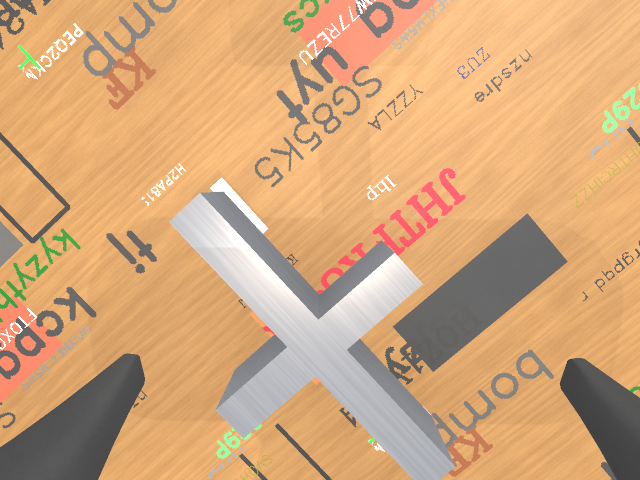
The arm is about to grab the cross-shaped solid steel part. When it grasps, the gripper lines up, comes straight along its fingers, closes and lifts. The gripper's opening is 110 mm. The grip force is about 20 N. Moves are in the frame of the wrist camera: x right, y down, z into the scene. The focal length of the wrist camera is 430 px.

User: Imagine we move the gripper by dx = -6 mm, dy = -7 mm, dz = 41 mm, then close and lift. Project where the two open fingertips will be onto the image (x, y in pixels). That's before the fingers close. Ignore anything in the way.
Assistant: (172, 315) and (482, 317)

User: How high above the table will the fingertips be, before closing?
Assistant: 28 mm

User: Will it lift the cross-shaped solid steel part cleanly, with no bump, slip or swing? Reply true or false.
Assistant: true

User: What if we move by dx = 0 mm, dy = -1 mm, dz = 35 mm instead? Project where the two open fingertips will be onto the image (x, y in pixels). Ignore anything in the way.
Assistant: (184, 335) and (505, 338)

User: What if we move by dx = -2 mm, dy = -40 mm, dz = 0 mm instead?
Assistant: (136, 215) and (557, 218)
